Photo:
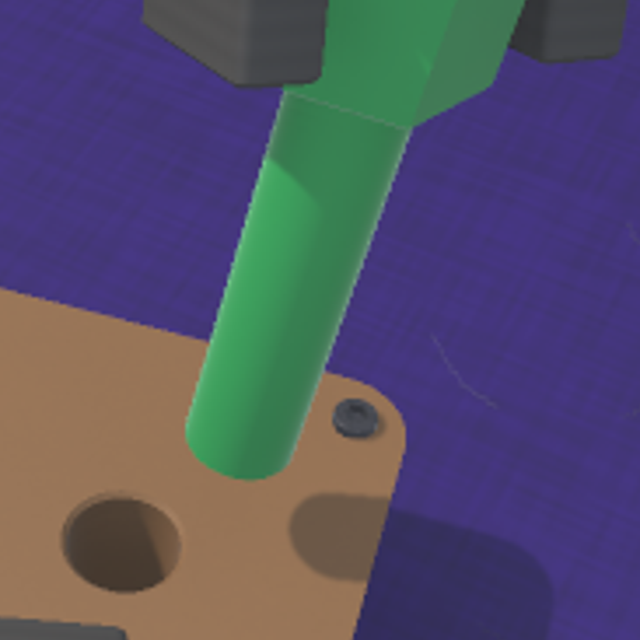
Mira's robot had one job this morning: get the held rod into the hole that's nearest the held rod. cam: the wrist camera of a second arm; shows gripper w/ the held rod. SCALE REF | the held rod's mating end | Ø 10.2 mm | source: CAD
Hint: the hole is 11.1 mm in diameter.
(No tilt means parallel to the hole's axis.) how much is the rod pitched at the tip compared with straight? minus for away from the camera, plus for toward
+5°
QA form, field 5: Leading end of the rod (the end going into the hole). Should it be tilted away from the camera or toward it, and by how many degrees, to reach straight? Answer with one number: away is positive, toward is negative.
5°
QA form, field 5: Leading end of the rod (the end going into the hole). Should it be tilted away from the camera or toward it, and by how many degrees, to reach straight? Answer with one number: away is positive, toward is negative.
5°
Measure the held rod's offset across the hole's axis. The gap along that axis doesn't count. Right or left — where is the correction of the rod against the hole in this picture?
Left
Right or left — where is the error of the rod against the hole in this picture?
Right
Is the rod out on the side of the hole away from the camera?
Yes
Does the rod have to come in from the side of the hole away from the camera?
Yes
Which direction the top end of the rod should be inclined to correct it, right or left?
It should be inclined to the left.
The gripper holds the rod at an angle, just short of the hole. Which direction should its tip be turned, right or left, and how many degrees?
Right, 7 degrees
